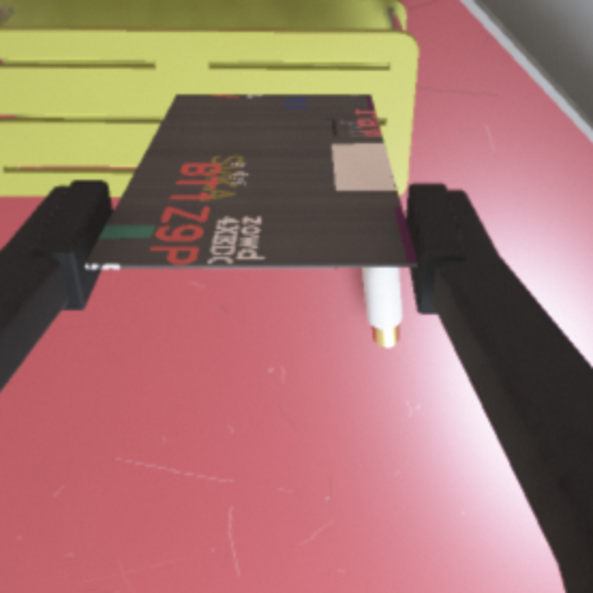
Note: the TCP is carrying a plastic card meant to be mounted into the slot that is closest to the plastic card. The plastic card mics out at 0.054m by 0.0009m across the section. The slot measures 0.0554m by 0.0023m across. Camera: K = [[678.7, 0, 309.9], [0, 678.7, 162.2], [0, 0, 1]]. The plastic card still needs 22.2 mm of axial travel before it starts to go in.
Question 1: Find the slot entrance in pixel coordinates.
(298, 65)
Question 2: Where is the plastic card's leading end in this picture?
(273, 95)
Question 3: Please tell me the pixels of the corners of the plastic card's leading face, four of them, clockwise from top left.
(181, 93), (366, 93), (366, 96), (181, 97)
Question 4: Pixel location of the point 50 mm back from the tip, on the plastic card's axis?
(263, 172)
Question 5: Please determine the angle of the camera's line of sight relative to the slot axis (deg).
22°
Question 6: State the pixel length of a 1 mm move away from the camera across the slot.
3.1
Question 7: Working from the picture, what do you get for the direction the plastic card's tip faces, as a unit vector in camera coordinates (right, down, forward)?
[-0.01, -0.41, 0.91]
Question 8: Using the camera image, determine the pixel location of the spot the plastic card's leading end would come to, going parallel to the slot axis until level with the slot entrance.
(278, 65)
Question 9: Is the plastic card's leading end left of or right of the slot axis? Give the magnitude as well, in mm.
Left, 6.2 mm
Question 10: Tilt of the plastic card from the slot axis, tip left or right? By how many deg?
Left, 1°
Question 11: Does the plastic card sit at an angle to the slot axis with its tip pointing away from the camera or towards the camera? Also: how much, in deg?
Away, 6°
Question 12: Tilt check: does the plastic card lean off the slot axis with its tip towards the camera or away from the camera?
Away
